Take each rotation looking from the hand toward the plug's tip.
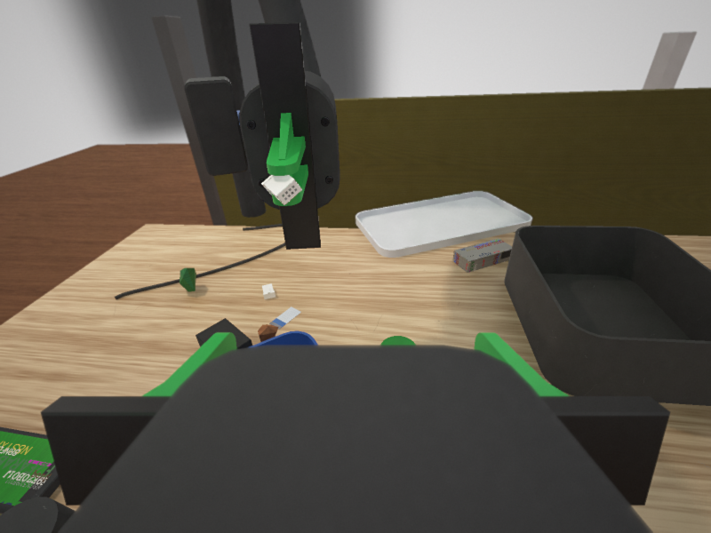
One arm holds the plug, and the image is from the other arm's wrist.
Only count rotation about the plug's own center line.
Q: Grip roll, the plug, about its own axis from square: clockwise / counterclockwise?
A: clockwise

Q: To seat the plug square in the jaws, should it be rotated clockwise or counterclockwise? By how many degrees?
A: 30° counterclockwise
